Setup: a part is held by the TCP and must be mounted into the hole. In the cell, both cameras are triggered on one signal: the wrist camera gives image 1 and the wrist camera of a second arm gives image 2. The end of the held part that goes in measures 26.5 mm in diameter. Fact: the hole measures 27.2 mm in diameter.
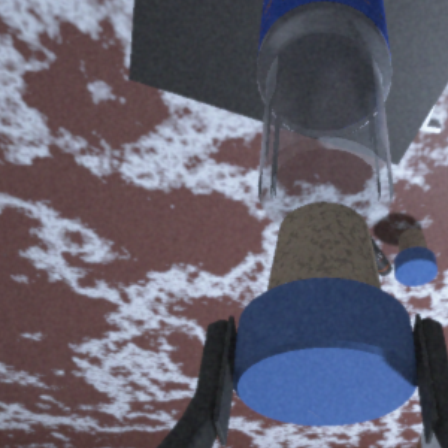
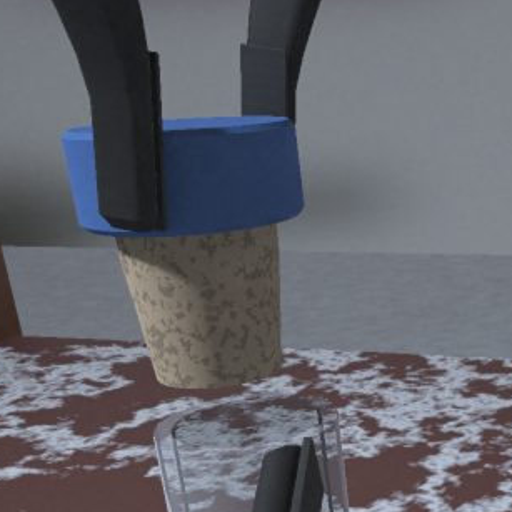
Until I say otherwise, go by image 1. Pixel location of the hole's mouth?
[325, 194]
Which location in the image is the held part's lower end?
[324, 235]
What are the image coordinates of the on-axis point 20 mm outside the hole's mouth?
[326, 256]
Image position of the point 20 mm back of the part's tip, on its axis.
[324, 302]
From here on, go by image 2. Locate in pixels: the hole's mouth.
[247, 421]
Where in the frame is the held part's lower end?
[220, 369]
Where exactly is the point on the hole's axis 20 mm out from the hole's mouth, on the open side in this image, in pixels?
[231, 315]
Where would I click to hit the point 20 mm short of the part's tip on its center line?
[202, 259]
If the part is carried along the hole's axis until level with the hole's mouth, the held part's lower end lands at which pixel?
[228, 418]
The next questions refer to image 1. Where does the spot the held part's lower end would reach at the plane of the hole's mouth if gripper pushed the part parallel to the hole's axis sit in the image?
[323, 207]
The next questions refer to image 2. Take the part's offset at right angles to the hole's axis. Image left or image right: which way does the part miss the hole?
Image left
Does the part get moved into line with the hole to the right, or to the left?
right
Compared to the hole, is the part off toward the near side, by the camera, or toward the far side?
Toward the far side, 3 mm.
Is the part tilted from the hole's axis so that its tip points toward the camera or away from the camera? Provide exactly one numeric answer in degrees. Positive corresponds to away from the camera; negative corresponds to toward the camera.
0.0
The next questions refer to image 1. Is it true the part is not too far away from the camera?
No
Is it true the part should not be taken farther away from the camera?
Yes
